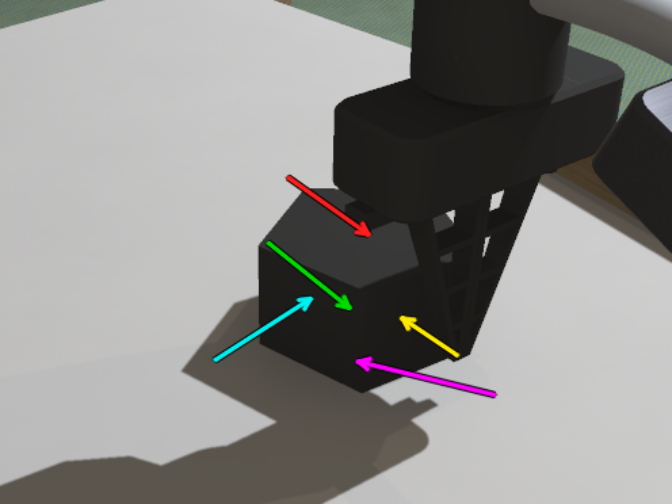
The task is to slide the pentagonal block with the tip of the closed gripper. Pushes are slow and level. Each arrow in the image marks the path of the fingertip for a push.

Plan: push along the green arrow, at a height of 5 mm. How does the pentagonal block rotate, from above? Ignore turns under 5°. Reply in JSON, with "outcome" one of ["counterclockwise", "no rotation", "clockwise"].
{"outcome": "no rotation"}
